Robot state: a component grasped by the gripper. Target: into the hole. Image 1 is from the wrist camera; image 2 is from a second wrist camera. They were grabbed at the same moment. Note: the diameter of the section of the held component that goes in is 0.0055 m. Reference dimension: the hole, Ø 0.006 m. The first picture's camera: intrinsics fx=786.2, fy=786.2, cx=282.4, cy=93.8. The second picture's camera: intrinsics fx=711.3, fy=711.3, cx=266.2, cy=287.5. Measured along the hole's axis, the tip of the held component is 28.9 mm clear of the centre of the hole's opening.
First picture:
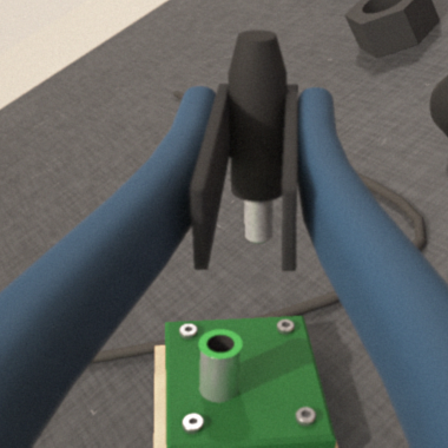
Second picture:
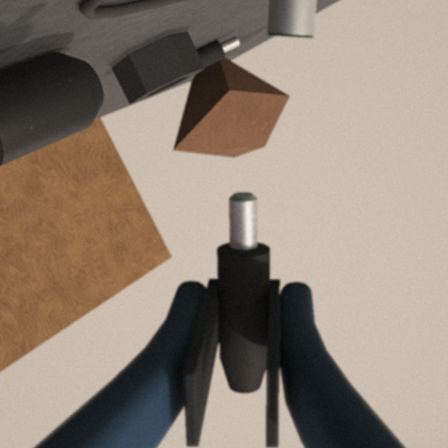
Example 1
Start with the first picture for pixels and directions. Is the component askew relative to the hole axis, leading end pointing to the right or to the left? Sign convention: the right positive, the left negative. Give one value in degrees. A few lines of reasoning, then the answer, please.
Leading end at (259, 238)
30 mm back along its center line: (257, 95)
If it were straight, that would be at (266, 96)
The difference has a component of 8.9 px to the left
At about 5.5 px/mm, that's 8.9 / 5.5 = 1.6 mm
Its tail end leans asin(1.6 / 30) = 3° that way, so its leading end points to the right
So: 3

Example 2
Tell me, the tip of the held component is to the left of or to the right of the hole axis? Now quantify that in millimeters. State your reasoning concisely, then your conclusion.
Leading end at (259, 238), hole at (220, 343)
Gap along the axis ≈ 28.9 mm
Pushed straight in, it lands at (252, 356)
Its miss has a component of 32.9 px to the right
Scale that way ≈ 4.73 px/mm
Offset = 32.9 / 4.73 = 7.0 mm
So: Right, 7.0 mm

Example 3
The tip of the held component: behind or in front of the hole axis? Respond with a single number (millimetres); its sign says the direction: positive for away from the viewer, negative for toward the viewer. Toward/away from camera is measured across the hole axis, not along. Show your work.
The first picture: leading end at (259, 238), hole at (220, 343)
The second picture: leading end at (243, 194), hole at (290, 36)
Let g be the gap along the axis, d the offset away from the first picture's camera, and s the offset to the right in the first picture
s ≈ 7.0 mm
In the first picture it looks 19.7 mm out along the axis: 0.77 g + 0.64 d - 0.02 s = 19.7
In the second picture it looks 28.9 mm out along the axis: 1.0 g - 0.02 d = 28.9
Solving: g = 28.8 mm, d = -3.7 mm
So: -3.7

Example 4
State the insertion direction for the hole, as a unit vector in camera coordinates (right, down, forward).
[-0.06, 0.93, 0.37]

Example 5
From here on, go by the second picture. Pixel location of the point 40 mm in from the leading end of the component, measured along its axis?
(244, 379)

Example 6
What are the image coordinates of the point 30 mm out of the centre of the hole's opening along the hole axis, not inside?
(279, 198)

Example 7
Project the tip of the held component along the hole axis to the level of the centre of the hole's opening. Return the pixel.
(250, 34)

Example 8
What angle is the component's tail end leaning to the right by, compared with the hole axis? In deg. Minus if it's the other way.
3

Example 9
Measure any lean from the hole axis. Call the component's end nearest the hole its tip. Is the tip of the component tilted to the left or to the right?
The tip is tilted to the left.
